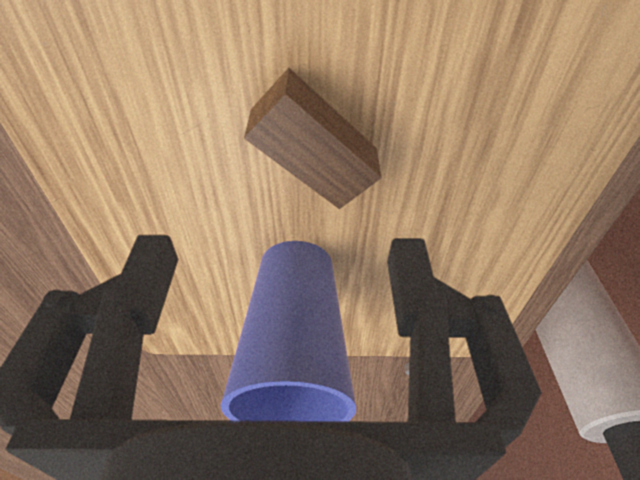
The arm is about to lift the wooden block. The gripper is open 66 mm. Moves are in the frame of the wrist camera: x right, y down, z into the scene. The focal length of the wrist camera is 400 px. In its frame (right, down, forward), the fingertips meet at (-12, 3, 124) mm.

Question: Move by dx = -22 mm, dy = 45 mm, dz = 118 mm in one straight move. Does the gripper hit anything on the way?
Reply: Yes

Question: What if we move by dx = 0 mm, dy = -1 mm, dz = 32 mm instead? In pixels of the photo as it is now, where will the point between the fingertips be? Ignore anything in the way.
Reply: (290, 244)

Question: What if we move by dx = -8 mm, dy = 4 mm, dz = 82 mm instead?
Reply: (281, 253)

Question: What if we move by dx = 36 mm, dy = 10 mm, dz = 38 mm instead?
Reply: (379, 272)

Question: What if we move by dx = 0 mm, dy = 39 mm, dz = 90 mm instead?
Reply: (298, 319)

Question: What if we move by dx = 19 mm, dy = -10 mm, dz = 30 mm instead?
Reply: (339, 221)

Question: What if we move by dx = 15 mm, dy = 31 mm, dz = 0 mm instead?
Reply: (331, 348)

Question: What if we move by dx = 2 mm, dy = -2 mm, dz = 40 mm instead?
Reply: (297, 242)

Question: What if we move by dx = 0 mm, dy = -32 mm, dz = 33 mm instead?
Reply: (289, 164)
